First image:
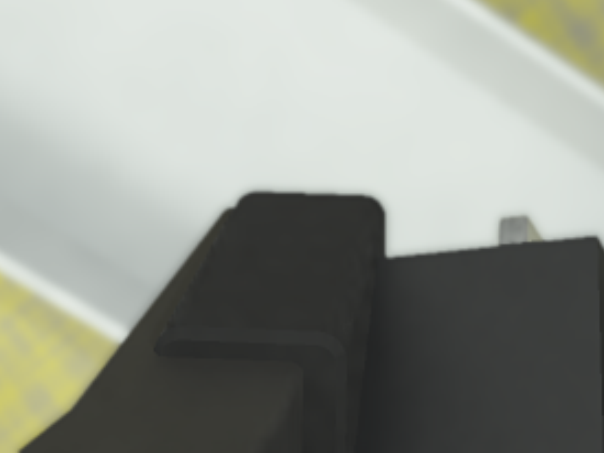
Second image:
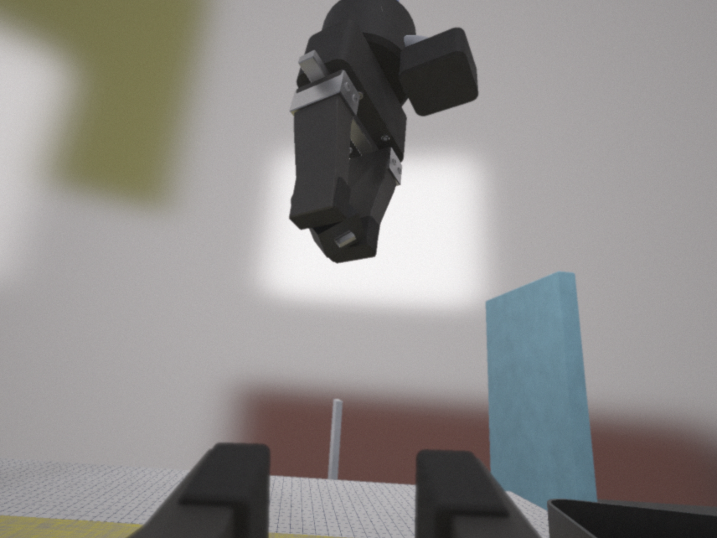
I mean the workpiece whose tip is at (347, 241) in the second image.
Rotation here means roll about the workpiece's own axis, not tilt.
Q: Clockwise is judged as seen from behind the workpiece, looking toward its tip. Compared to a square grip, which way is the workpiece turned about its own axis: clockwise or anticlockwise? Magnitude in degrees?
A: Anticlockwise, 17 degrees
